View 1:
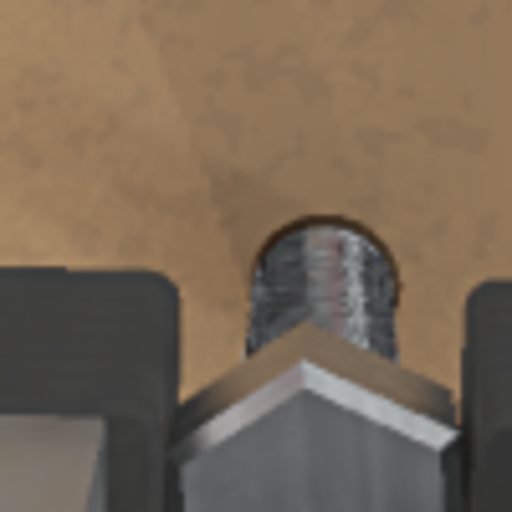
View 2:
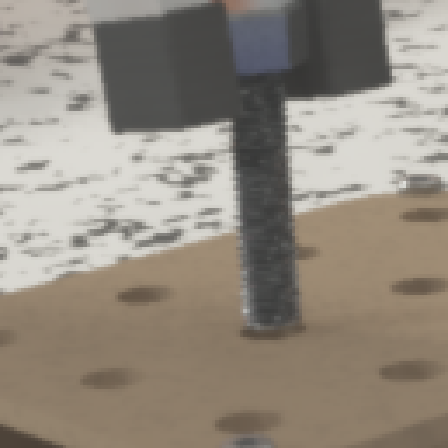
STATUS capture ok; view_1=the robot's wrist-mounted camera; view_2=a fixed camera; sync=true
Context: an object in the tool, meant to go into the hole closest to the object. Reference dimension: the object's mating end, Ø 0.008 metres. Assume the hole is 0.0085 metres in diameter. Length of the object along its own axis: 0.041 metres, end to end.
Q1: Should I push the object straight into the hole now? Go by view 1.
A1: Yes. It's lined up and straight, so slide it straight in.

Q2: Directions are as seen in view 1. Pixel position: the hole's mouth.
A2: (324, 288)

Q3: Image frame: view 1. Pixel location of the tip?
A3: (322, 294)

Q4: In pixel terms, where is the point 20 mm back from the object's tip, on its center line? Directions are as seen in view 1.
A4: (319, 392)

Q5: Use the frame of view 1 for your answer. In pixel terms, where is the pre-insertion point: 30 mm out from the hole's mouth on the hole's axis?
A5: (320, 443)

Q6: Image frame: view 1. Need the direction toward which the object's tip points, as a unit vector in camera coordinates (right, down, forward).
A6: [0.08, -0.28, 0.96]

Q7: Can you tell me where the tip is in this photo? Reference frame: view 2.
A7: (272, 322)

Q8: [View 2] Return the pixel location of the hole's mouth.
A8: (272, 330)

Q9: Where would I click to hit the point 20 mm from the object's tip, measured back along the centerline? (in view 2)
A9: (261, 170)

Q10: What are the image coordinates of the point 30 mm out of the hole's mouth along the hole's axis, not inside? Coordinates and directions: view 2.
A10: (256, 101)

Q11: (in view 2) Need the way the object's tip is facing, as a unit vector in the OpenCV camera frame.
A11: [0.08, 0.92, 0.37]

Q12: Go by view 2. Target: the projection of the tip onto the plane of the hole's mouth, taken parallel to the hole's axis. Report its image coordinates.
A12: (273, 330)

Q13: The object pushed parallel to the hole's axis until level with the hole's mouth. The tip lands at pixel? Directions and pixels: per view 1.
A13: (322, 289)
